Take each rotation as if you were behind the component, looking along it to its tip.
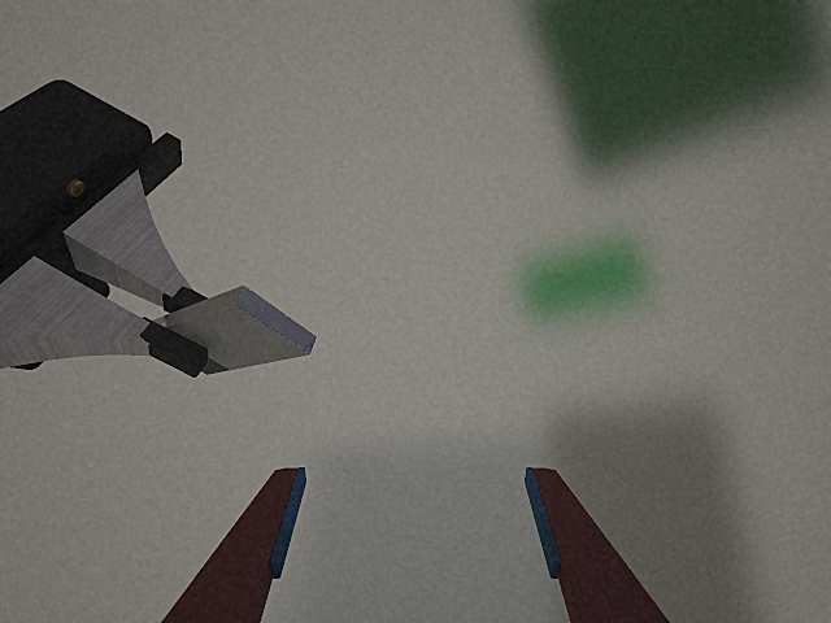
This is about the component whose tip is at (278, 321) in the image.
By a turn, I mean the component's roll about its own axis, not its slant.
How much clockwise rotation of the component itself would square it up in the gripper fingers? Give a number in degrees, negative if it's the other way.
-9
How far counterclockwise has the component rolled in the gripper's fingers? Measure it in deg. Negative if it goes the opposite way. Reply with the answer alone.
-9
